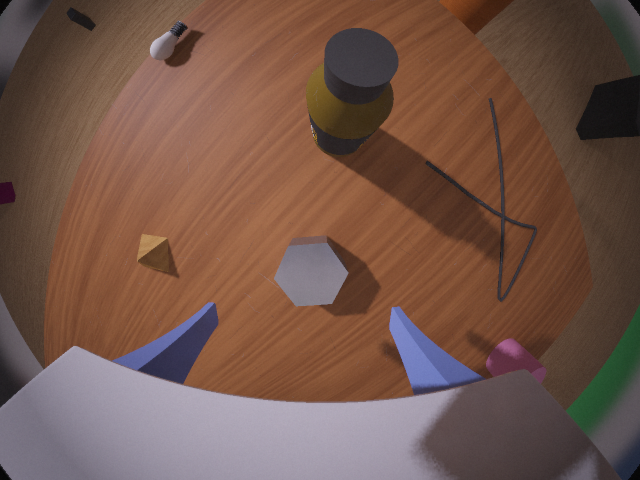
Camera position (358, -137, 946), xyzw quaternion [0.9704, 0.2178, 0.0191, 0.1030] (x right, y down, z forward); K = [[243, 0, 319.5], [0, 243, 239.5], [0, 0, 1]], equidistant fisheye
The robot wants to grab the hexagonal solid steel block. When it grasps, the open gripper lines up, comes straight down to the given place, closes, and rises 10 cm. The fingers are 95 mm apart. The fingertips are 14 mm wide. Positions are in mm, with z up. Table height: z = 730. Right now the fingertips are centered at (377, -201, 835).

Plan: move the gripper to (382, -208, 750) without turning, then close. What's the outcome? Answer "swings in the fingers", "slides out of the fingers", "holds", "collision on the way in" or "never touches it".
holds

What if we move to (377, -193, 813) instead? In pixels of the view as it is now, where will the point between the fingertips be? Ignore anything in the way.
(310, 290)

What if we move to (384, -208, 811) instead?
(310, 313)

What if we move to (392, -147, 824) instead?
(372, 234)

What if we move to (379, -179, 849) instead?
(323, 298)
